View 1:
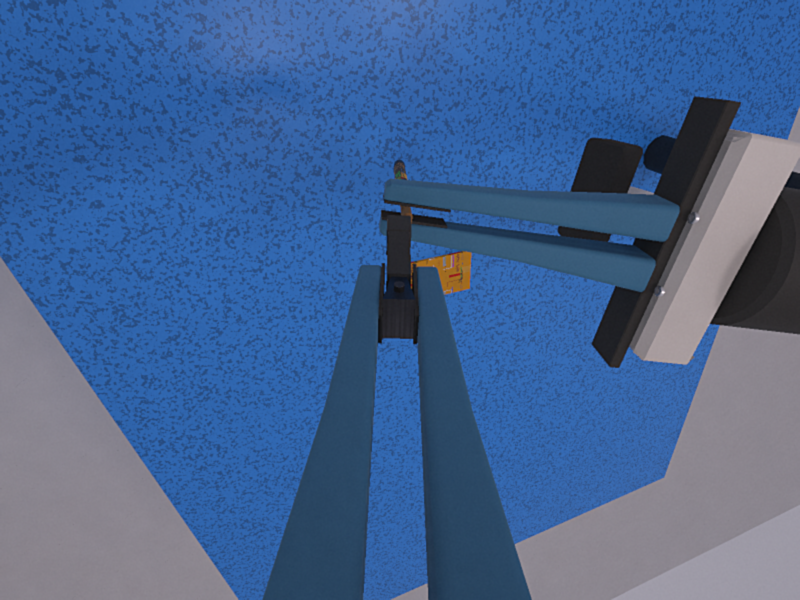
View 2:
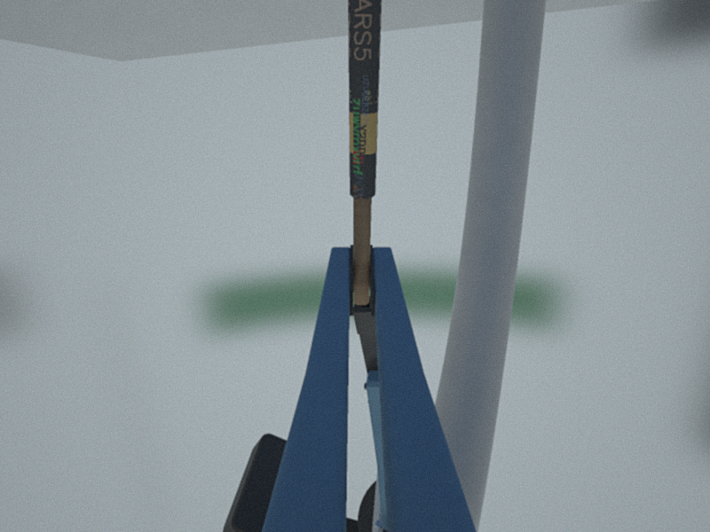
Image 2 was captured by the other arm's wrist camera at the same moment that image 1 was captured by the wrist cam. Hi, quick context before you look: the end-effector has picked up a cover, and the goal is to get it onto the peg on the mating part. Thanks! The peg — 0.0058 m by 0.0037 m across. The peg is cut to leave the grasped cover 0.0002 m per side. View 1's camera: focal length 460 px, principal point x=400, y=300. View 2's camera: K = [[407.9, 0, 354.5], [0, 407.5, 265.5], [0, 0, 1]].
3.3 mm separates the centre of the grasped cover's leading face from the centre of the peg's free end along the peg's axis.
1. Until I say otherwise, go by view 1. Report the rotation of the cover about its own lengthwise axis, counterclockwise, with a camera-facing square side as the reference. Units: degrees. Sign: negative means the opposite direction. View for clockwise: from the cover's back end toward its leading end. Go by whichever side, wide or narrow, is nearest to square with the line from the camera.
-2
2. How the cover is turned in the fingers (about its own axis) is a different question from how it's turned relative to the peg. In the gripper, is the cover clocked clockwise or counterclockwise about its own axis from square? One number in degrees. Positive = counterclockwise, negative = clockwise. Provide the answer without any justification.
0
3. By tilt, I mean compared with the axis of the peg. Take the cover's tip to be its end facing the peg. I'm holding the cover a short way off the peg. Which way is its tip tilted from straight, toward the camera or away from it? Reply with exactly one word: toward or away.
toward
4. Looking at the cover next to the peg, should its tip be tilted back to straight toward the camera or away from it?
Its tip should be tilted back away from the camera.
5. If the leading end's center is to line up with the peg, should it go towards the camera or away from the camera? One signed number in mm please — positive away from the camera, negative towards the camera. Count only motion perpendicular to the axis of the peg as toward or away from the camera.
-1.6
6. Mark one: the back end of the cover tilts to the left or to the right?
left
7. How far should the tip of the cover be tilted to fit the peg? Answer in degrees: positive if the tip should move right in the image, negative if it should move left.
-3°
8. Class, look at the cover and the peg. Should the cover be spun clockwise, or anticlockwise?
clockwise
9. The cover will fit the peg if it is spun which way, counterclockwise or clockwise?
clockwise
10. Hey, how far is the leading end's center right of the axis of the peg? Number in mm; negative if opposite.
-3.7
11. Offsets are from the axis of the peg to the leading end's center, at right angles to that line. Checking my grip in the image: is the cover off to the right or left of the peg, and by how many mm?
Left, 3.7 mm
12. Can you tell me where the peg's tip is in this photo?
x=407, y=220
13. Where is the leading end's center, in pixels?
x=398, y=228
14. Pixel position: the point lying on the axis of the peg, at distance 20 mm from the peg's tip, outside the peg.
x=410, y=237
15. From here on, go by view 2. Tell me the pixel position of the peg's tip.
x=361, y=302
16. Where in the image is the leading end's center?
x=367, y=303
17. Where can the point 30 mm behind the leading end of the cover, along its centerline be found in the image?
x=376, y=355
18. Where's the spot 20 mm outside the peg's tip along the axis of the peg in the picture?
x=360, y=340
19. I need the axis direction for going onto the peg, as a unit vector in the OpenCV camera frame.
[0.00, -0.81, -0.59]
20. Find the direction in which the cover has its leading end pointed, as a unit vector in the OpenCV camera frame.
[-0.15, -0.79, -0.59]
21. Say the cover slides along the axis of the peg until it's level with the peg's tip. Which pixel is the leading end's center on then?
x=368, y=297
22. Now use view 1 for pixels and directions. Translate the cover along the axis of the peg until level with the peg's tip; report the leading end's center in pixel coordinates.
x=398, y=225
